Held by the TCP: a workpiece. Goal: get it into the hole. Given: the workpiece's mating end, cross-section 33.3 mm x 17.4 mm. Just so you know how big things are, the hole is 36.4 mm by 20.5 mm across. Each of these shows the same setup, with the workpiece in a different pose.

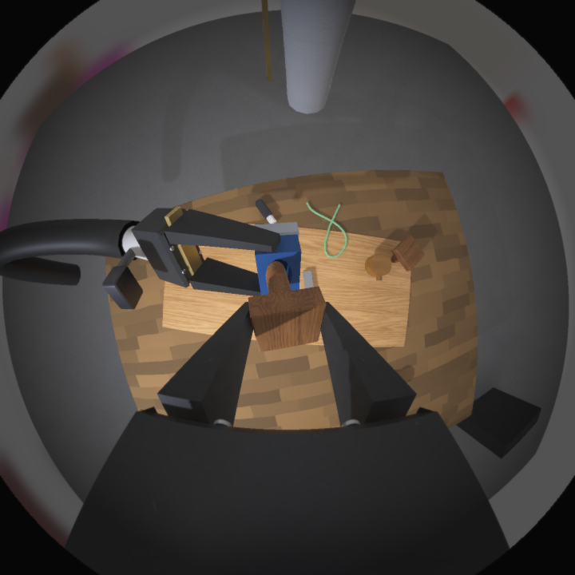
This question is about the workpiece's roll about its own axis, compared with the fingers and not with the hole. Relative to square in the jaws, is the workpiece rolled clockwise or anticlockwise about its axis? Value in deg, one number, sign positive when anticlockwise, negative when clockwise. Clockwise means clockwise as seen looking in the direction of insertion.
1
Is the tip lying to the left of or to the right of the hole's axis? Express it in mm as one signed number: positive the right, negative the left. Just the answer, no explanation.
-3
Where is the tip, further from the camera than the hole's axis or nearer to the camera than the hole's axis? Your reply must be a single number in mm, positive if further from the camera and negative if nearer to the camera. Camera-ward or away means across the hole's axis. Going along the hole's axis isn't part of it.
-3
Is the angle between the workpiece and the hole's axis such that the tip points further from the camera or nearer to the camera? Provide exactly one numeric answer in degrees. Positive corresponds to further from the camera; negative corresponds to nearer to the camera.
3
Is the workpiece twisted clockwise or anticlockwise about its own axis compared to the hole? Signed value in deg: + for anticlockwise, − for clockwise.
0

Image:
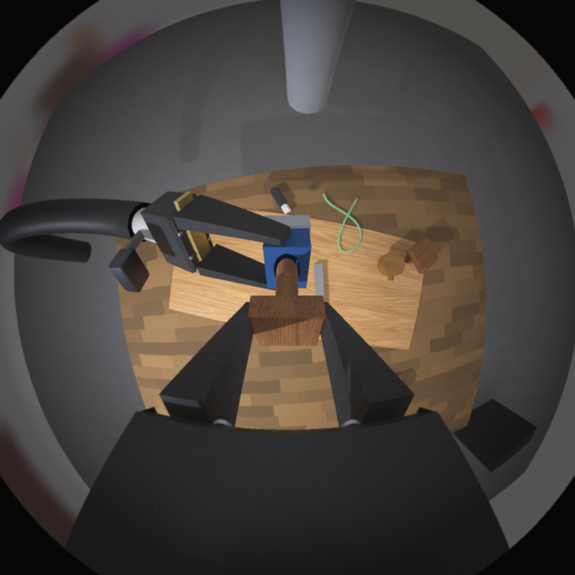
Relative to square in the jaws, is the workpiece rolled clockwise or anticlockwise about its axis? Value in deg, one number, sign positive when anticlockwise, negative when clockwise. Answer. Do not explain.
0
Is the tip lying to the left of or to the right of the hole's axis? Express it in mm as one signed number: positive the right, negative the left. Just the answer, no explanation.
0
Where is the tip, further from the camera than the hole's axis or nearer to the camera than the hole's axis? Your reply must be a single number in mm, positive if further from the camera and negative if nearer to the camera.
0
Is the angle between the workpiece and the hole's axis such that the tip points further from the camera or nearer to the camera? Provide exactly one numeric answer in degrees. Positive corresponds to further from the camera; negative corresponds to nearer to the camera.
0
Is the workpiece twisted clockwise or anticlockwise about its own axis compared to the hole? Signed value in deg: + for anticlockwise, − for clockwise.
0

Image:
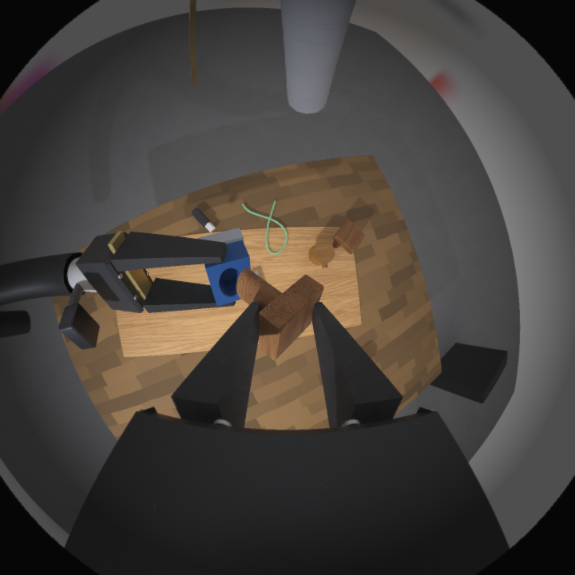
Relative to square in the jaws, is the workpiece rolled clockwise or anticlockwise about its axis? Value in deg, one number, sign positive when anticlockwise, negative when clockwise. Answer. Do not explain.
-10
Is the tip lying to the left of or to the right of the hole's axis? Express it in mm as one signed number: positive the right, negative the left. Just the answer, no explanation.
10
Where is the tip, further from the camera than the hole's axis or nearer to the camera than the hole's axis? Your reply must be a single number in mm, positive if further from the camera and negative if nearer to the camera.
-10
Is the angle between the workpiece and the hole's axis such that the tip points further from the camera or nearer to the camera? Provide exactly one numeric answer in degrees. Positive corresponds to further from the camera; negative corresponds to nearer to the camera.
-3
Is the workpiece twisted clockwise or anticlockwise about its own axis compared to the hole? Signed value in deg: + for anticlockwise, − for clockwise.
-4

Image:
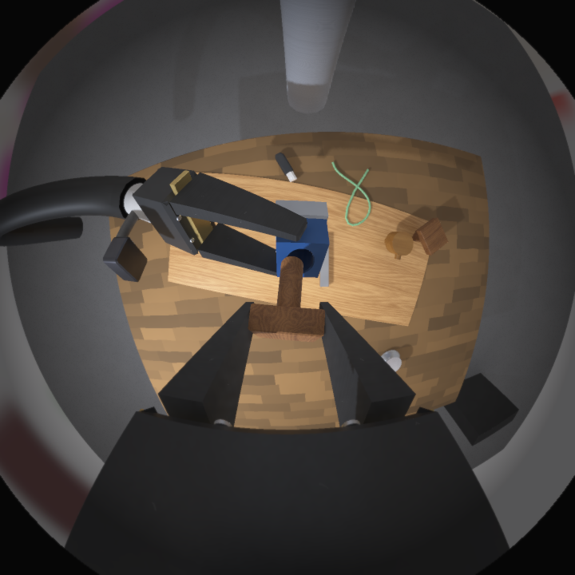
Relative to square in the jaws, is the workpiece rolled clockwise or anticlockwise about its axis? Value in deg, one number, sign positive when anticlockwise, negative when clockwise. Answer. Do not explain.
0
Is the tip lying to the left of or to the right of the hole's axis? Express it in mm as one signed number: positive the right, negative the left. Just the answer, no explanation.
-6
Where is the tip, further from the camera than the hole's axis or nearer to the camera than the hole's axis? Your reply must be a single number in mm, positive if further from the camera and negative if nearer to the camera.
2
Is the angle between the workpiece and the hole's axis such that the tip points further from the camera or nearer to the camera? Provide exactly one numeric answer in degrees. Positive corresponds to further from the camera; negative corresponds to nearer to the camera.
-5
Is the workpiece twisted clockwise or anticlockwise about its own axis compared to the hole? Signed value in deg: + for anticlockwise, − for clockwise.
1

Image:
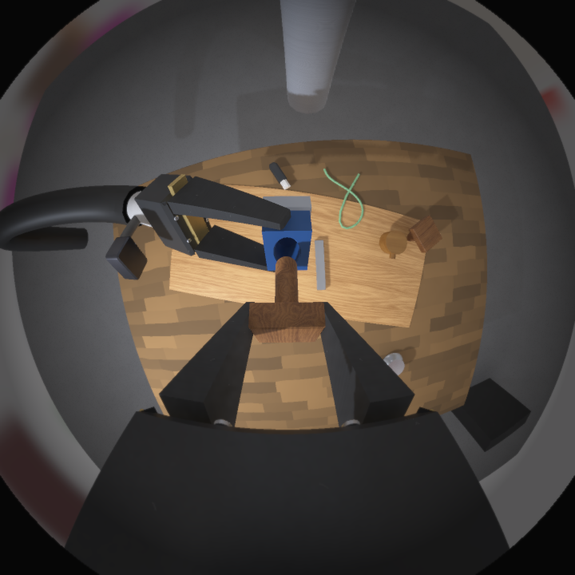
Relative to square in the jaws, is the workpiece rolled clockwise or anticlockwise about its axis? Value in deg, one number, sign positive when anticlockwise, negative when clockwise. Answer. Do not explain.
0
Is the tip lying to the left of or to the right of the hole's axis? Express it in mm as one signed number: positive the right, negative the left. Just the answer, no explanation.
-1
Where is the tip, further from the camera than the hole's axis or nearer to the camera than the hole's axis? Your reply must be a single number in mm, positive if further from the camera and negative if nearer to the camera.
4
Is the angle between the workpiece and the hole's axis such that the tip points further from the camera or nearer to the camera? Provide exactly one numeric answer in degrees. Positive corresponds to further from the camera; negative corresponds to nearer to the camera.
-3
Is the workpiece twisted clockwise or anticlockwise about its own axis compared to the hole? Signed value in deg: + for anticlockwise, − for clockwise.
-1

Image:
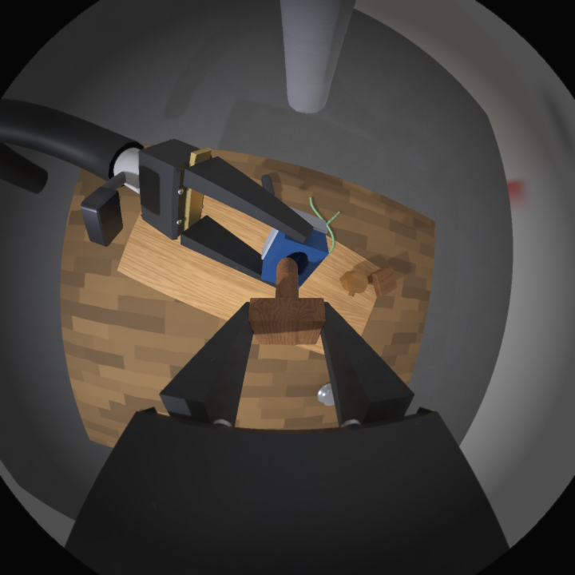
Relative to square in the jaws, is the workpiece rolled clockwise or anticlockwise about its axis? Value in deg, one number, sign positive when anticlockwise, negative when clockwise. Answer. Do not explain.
0
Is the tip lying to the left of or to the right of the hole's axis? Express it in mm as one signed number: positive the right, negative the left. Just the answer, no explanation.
-4
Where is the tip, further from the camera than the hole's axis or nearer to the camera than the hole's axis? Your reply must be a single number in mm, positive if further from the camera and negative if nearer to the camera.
3
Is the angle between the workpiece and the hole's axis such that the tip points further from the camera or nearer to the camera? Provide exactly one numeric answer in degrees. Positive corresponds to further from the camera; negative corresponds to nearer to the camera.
-2
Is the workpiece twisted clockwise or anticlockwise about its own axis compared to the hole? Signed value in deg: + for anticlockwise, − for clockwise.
24

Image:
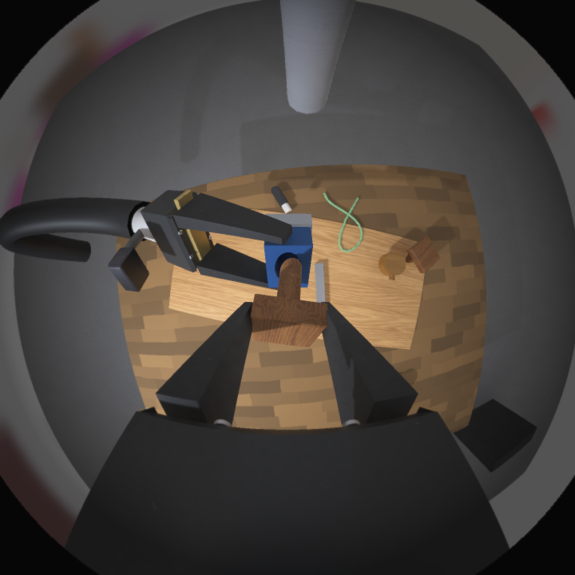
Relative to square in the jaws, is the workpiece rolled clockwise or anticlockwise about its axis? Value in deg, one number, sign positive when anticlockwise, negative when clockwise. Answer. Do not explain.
-8
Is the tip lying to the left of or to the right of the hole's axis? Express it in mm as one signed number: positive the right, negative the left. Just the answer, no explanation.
2
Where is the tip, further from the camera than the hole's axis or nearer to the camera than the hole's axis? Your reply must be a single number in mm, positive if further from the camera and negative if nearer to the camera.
-1
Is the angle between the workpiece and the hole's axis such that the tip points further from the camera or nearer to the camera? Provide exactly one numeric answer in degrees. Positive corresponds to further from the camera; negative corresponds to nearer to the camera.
-4
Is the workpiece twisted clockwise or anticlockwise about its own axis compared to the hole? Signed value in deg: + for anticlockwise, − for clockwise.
-8

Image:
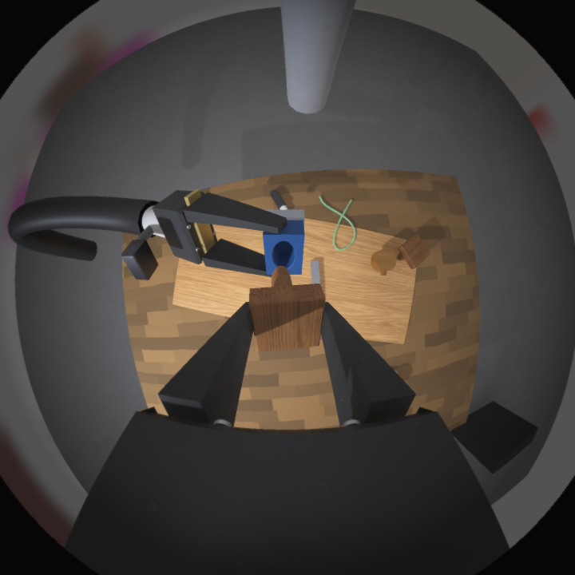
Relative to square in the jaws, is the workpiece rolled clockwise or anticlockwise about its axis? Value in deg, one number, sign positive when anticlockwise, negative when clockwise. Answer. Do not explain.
1
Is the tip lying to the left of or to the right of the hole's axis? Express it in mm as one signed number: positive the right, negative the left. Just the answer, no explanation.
-2
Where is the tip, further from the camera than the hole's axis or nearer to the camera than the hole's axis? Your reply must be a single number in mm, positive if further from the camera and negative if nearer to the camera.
3
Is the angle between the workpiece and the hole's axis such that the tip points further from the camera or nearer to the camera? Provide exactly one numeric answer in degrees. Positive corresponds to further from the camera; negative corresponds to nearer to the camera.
17
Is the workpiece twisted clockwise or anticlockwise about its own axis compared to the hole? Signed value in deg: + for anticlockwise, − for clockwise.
0
